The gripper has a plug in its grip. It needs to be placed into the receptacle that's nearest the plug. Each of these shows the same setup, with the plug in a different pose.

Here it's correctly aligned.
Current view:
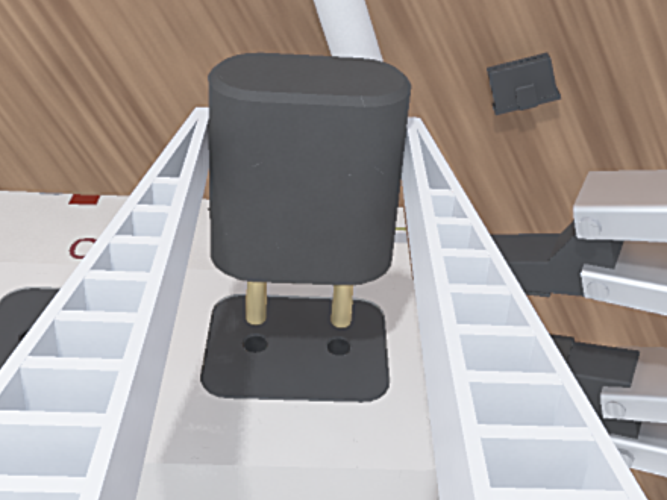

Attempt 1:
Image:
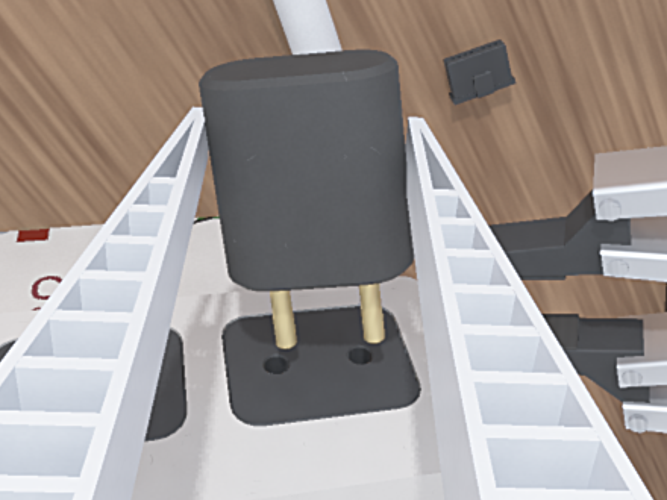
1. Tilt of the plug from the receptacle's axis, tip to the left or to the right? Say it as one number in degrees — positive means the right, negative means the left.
9.6

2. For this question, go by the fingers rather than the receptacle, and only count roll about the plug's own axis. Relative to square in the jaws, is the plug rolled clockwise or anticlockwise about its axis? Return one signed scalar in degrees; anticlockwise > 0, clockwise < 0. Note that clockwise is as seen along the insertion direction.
-4.5

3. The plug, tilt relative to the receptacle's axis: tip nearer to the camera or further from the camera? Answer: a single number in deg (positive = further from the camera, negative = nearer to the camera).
-10.6

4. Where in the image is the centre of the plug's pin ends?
(330, 341)

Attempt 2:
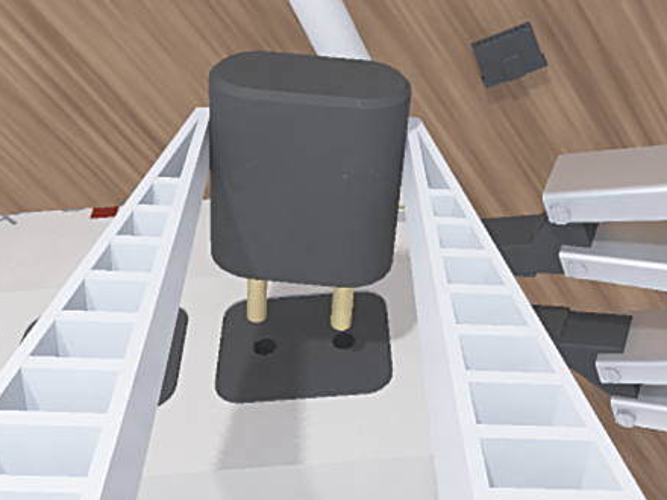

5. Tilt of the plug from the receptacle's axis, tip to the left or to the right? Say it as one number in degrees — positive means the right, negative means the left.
-8.0

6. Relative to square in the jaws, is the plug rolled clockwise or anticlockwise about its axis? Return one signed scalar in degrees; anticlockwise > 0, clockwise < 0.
-4.8

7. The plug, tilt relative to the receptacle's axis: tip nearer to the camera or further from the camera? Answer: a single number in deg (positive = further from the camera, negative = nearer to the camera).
-2.8

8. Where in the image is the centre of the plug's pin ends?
(298, 320)

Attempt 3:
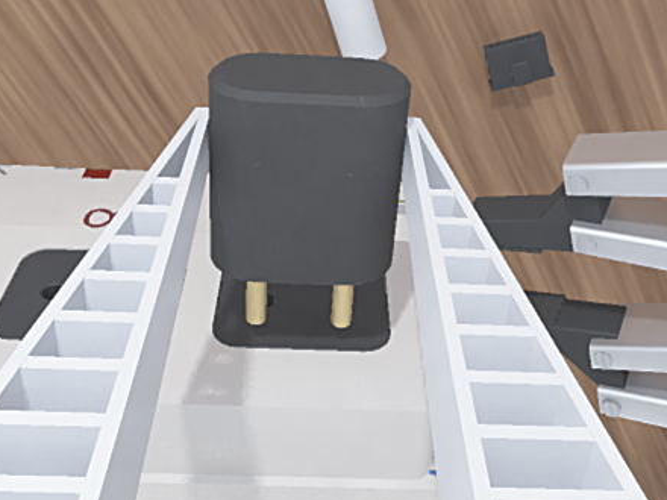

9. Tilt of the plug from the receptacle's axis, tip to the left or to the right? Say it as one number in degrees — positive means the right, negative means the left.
0.0

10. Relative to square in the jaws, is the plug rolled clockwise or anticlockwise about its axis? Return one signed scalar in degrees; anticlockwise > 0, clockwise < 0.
0.0

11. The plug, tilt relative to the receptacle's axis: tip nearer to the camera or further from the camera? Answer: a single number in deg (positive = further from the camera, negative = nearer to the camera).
0.0

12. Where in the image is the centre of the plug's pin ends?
(298, 320)
